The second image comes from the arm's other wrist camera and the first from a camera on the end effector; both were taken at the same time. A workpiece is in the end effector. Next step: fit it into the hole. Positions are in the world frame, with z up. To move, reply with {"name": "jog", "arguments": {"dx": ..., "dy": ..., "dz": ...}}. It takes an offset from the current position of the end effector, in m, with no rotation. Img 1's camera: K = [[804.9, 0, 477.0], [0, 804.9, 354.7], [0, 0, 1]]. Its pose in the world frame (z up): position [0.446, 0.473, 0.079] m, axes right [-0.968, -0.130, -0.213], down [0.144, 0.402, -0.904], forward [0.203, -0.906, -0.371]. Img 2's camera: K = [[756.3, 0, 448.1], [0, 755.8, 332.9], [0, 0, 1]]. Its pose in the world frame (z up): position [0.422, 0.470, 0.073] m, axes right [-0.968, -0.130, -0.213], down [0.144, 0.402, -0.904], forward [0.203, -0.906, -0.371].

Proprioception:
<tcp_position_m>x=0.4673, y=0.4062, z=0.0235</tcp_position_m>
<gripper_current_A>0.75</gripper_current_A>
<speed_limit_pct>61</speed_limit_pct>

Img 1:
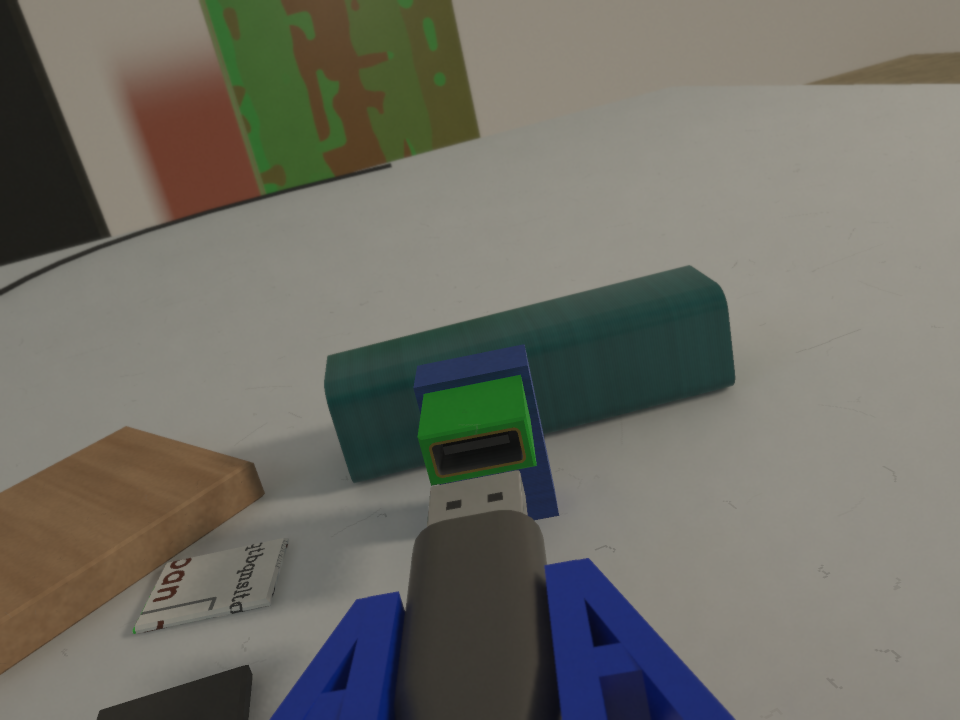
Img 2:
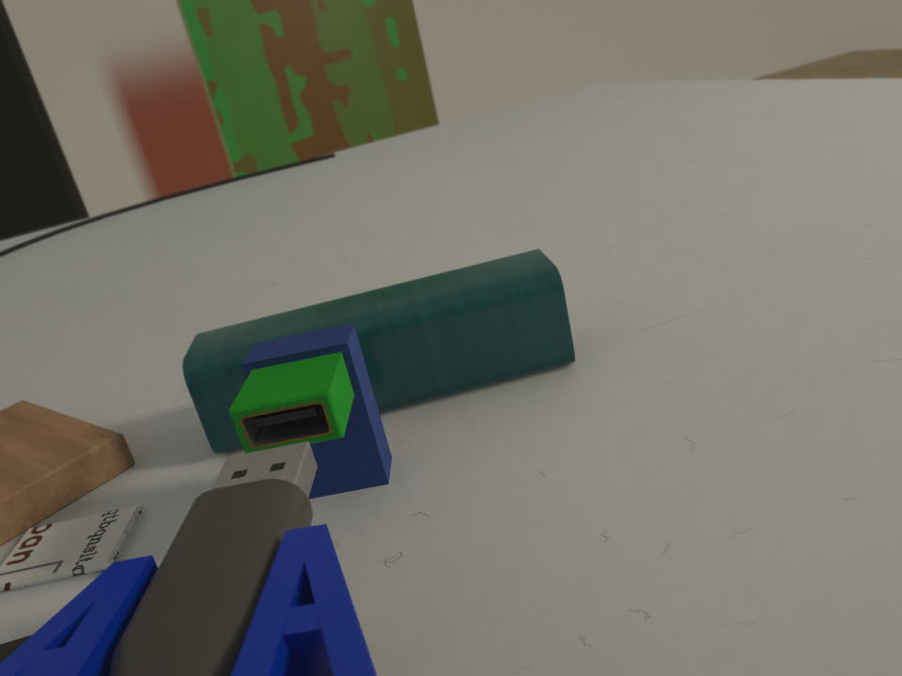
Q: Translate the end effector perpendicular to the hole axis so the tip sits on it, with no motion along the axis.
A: {"name": "jog", "arguments": {"dx": 0.0000, "dy": 0.0000, "dz": 0.0003}}

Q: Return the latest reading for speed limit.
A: 61%
